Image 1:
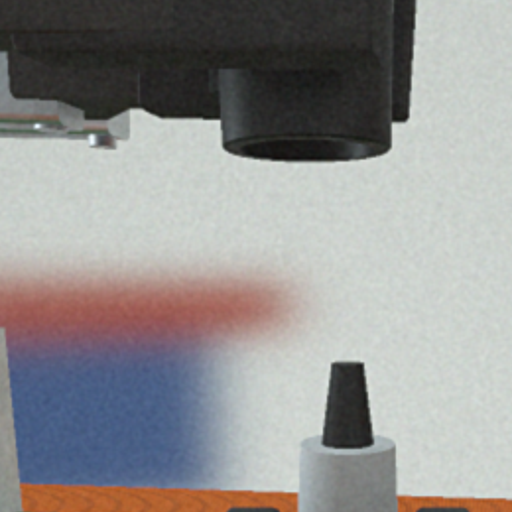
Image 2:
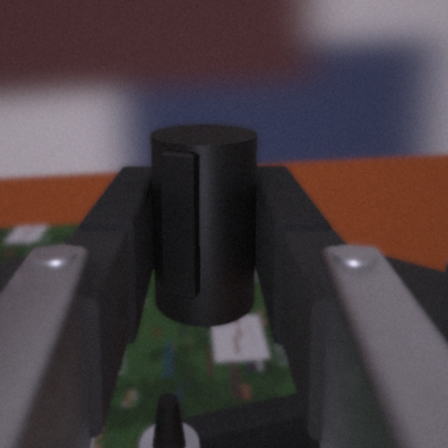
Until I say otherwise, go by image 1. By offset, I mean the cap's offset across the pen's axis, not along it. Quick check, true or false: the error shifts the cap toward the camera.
True
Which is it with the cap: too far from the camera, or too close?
Too close to the camera, 7 mm.
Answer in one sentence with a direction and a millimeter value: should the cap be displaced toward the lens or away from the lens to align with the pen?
It should be displaced 7 mm away from the lens.
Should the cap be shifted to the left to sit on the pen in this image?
No
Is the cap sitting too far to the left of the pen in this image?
Yes
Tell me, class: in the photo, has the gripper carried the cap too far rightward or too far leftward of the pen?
It has carried it too far leftward.
